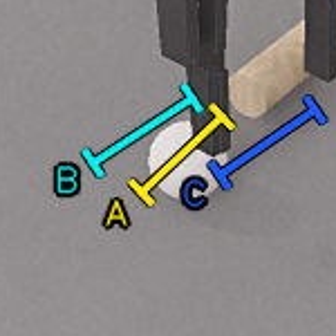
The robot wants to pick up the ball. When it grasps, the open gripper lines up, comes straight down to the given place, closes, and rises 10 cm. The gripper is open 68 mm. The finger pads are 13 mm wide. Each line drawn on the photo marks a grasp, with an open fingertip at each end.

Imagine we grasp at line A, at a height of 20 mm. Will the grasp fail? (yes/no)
no
